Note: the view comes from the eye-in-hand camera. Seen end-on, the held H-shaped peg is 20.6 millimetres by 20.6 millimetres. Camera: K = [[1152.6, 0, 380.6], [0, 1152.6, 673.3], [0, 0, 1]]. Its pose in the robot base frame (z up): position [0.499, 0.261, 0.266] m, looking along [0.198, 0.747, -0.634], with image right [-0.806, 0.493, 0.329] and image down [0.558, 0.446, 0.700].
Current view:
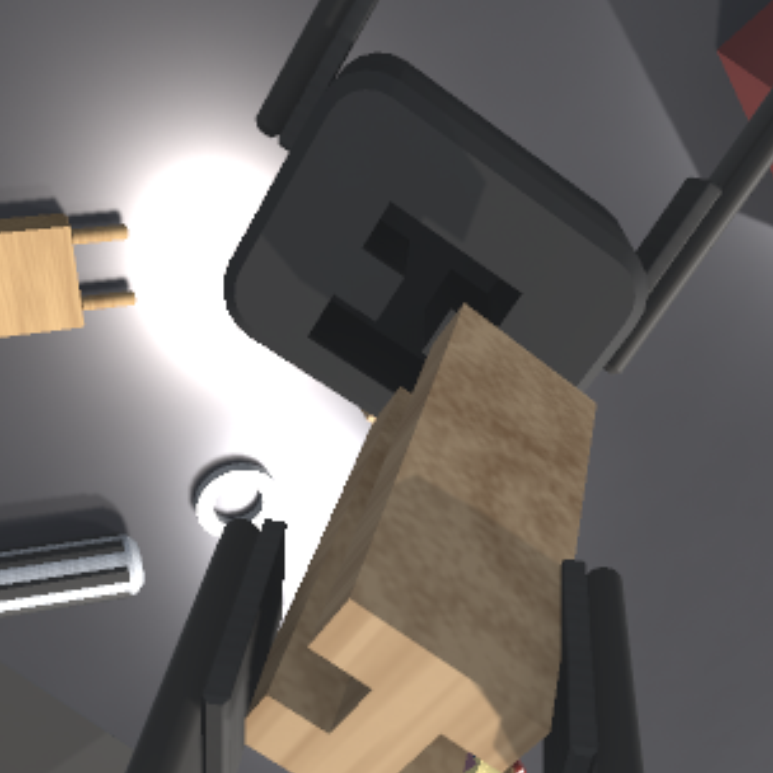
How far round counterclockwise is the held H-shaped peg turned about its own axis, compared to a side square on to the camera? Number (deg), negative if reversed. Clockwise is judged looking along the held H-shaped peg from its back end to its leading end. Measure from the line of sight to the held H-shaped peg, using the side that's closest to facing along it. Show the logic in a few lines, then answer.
Across its leading end, its midline runs from [416, 365] to [544, 459]
Square to the camera, that would run from [404, 390] to [558, 436]
So it's rolled about 21° clockwise
Answer: -21
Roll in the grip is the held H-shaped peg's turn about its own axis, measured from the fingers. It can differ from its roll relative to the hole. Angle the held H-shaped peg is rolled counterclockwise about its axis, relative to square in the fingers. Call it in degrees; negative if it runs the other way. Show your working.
Across its leading end, its midline runs from [416, 365] to [544, 459]
Square in the fingers, that would run from [402, 399] to [561, 427]
So it's rolled about 28° clockwise
Answer: -28
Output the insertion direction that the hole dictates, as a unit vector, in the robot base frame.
[-0.18, 0.41, -0.89]
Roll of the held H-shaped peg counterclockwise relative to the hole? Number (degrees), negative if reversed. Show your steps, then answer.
Across its leading end, its midline runs from [416, 365] to [544, 459]
Matched to the hole, that would run from [415, 367] to [545, 458]
So it's rolled about 2° clockwise
Answer: -2
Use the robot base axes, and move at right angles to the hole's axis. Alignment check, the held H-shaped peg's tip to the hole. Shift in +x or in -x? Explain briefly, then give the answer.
Move right ≈ -9.1 mm, along [-0.81, 0.46, 0.37]
Move away from the camera ≈ -8.7 mm, along [0.56, 0.79, 0.25]
x: -9.1 × -0.81 + -8.7 × 0.56 = 2.5 mm
Answer: +x
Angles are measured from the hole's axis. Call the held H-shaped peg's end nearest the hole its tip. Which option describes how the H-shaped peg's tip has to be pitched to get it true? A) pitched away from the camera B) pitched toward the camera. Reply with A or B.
A
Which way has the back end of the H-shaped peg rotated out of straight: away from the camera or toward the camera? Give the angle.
Away from the camera, 7°
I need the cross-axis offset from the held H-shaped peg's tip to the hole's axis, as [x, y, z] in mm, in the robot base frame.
[2.4, -11.0, -5.6]
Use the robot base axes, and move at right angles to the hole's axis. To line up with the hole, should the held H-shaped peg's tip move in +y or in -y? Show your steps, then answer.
Move right ≈ -9.1 mm, along [-0.81, 0.46, 0.37]
Move away from the camera ≈ -8.7 mm, along [0.56, 0.79, 0.25]
y: -9.1 × 0.46 + -8.7 × 0.79 = -11.1 mm
Answer: -y
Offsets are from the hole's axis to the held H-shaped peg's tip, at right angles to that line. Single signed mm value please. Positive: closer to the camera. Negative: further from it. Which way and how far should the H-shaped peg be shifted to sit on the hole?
8.7
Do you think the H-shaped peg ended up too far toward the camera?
No
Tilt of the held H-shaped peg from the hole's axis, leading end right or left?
right
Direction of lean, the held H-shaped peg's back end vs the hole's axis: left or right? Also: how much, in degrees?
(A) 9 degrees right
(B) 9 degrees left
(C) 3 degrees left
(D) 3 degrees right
B
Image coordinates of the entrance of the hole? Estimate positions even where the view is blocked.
[413, 315]
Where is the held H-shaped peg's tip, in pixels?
[481, 413]
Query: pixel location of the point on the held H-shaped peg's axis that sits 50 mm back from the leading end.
[408, 654]
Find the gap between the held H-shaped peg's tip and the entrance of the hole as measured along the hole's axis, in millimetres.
13.4 mm
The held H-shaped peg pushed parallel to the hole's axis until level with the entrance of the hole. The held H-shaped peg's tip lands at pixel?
[479, 379]
